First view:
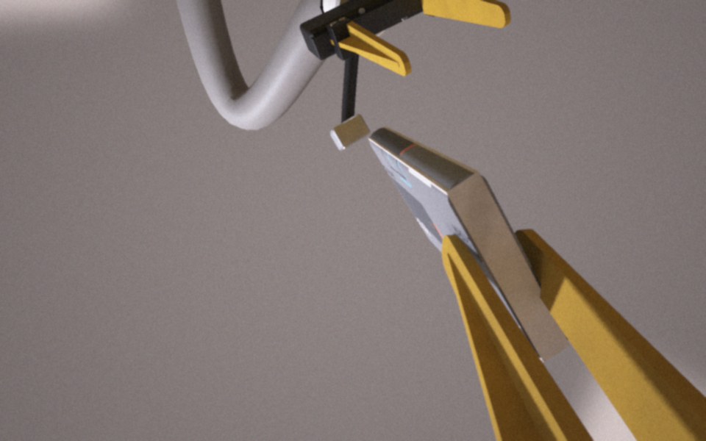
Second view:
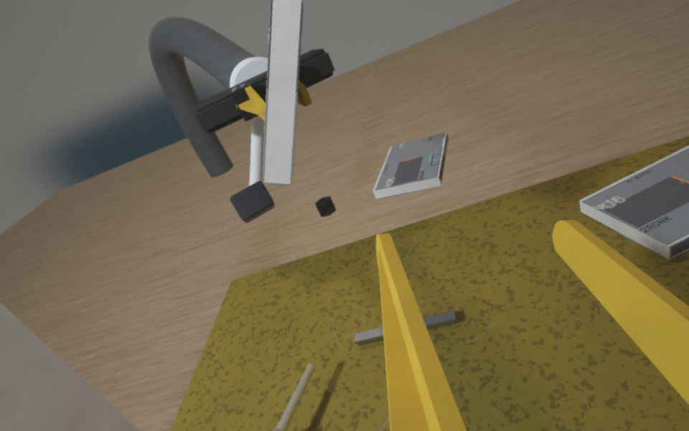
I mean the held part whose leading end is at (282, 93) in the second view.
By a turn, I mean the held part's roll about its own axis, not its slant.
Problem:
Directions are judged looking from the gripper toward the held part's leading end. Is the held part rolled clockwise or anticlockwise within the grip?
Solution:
Anticlockwise
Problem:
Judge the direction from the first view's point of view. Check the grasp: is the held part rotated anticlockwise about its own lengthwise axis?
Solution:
Yes
